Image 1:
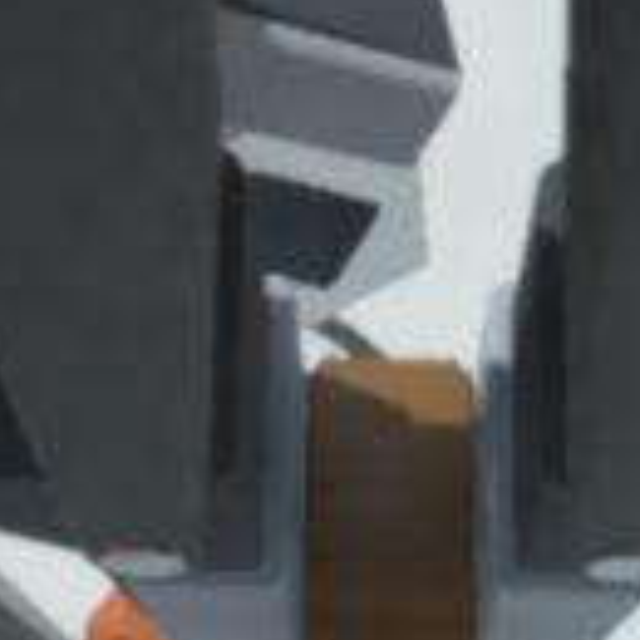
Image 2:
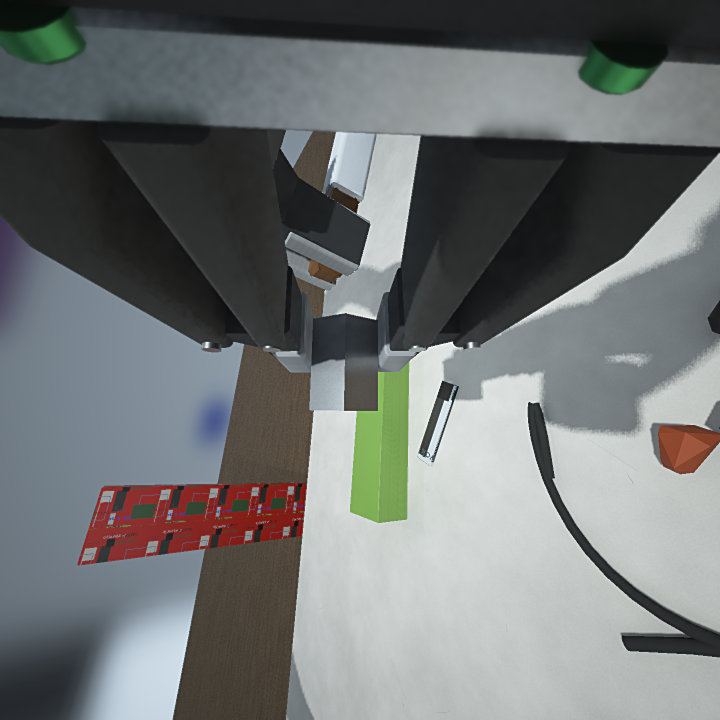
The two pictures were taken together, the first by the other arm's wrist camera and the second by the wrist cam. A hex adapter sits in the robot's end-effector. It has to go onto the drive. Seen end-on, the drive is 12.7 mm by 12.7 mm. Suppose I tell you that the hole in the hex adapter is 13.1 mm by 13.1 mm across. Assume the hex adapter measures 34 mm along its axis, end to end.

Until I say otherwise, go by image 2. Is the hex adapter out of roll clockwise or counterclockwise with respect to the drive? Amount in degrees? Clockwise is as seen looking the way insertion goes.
Counterclockwise, 25°
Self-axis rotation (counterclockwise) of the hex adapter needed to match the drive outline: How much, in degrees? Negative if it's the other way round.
-25
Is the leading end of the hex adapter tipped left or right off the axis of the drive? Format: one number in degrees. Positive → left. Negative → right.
10
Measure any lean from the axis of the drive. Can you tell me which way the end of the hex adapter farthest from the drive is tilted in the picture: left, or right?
Right
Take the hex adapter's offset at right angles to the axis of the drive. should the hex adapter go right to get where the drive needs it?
no
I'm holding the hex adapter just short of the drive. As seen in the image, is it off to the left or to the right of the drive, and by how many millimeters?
To the right, 13 mm
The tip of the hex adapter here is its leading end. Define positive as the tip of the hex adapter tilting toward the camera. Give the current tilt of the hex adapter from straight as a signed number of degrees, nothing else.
-3
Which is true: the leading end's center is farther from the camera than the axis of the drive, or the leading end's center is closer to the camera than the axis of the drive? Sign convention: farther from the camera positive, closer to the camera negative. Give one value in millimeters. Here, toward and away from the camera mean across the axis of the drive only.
-5
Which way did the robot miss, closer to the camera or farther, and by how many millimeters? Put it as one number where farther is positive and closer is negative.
-5 mm
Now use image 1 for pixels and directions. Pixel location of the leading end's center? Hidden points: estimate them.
(291, 233)
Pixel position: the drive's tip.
(391, 382)
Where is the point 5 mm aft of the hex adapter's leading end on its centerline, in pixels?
(288, 191)
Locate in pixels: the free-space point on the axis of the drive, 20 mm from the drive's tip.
(392, 168)
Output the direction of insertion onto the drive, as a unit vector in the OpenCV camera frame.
[0.02, 0.96, -0.28]
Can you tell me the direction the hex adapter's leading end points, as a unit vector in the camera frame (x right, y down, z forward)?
[0.13, 0.90, -0.41]
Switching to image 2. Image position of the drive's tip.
(324, 276)
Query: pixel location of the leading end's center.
(345, 324)
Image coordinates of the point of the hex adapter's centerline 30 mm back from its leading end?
(344, 399)
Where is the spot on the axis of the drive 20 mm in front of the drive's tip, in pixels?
(315, 321)
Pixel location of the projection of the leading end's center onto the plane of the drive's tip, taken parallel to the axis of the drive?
(355, 278)
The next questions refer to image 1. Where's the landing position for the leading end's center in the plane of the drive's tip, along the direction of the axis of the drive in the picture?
(286, 432)
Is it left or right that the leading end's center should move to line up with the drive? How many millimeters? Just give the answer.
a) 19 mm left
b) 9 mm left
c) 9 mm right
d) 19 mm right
c
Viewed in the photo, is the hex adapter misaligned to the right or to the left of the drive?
Left
